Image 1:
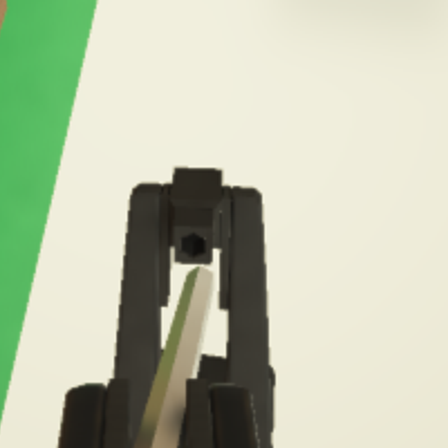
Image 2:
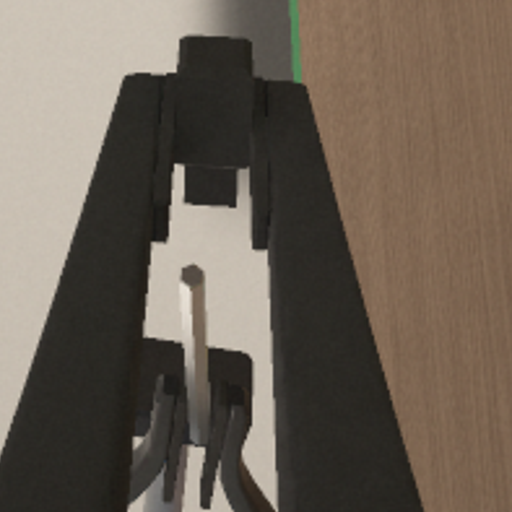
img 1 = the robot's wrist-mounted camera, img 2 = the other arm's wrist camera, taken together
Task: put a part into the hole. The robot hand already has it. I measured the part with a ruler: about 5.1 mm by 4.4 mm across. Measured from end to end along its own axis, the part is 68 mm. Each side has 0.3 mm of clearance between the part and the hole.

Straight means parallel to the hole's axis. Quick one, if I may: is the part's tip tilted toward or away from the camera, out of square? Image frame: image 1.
Away
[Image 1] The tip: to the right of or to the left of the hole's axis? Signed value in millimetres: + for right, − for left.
2
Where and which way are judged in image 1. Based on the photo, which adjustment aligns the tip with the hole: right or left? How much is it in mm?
Left, 2 mm
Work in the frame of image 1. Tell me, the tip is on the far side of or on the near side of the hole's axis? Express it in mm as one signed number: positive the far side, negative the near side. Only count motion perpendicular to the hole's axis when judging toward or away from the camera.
-12
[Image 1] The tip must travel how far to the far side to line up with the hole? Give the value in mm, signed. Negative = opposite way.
12
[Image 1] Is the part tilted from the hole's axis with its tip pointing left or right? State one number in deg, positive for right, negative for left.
3
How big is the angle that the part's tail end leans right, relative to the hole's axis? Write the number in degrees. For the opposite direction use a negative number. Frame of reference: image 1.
-3
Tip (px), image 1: (200, 279)
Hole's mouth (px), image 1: (192, 245)
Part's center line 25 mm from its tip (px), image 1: (186, 336)
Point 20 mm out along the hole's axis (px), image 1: (187, 306)
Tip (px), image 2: (191, 275)
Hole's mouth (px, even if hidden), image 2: (210, 187)
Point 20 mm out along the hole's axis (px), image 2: (206, 288)
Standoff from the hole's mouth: 29 mm
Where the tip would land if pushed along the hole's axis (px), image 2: (195, 140)
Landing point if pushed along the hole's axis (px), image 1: (207, 193)
